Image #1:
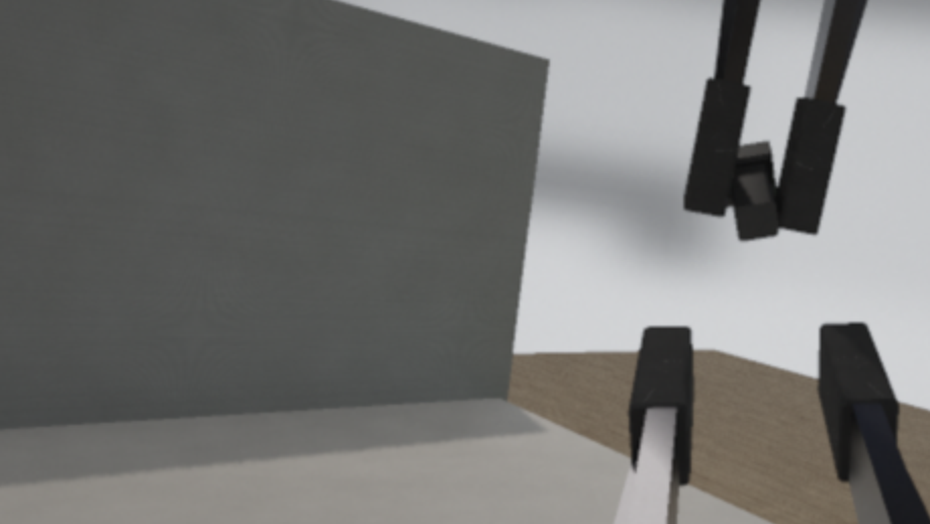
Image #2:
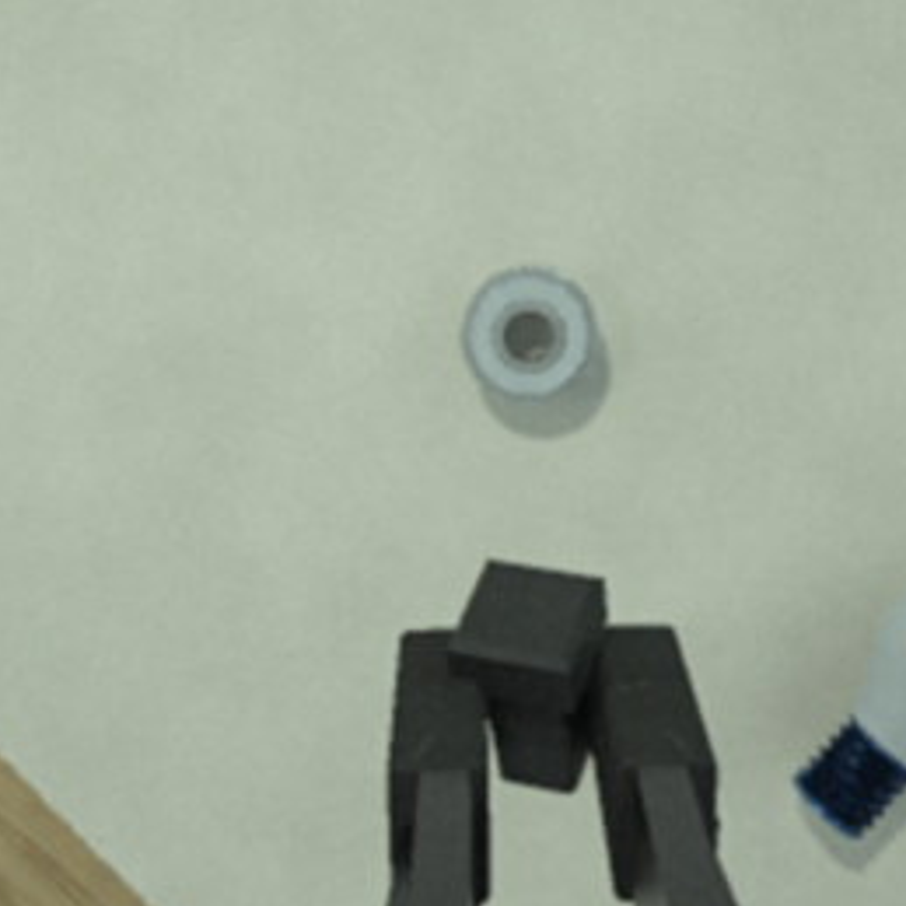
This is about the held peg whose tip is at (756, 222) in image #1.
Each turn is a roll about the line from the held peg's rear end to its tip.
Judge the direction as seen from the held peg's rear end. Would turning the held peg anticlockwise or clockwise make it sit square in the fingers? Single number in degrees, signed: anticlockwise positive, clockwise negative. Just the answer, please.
20

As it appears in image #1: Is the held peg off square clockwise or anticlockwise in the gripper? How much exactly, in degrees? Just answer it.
Anticlockwise, 20°

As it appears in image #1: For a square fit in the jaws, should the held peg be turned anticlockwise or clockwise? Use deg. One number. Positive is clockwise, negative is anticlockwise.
20

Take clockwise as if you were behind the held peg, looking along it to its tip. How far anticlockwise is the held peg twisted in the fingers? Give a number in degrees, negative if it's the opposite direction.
-20
